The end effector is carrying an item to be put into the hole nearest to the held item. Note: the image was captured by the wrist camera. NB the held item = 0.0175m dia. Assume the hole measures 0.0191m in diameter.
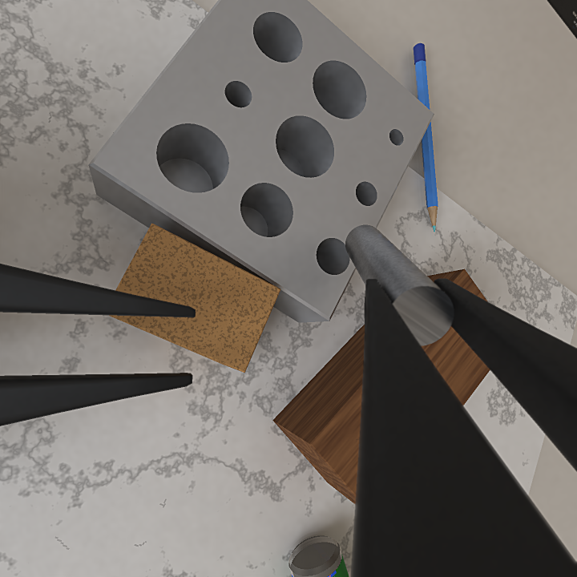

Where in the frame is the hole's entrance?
(333, 256)

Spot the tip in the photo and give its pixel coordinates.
(364, 243)

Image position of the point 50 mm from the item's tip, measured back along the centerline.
(390, 277)

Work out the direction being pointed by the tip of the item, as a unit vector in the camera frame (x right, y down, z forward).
[0.00, -0.34, 0.94]

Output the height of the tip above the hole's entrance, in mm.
22.3 mm

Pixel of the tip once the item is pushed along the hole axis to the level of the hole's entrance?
(340, 252)

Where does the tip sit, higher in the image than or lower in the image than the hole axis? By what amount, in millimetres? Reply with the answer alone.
Higher, 0.5 mm

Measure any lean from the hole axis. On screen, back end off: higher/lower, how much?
Lower, 17°

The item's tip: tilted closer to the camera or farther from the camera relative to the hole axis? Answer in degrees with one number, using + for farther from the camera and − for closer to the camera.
29

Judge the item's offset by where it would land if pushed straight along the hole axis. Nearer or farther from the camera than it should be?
farther

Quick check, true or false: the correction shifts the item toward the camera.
True

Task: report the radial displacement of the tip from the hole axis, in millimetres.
4.9 mm
